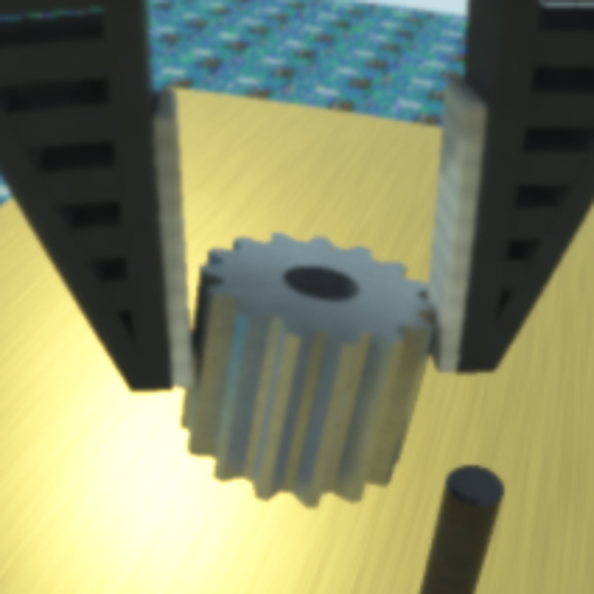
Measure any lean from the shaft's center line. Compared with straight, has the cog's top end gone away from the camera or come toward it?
Away
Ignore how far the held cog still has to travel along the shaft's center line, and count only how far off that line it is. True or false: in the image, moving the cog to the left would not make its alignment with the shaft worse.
False
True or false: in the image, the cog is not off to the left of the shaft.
False
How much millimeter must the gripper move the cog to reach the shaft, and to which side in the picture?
19.7 mm to the right
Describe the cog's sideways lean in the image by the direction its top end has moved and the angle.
Right, 5°
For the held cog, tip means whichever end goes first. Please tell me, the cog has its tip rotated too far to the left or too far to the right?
Too far to the left.
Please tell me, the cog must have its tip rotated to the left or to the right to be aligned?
To the right.
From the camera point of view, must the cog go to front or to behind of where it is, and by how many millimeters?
To behind, 8.5 mm
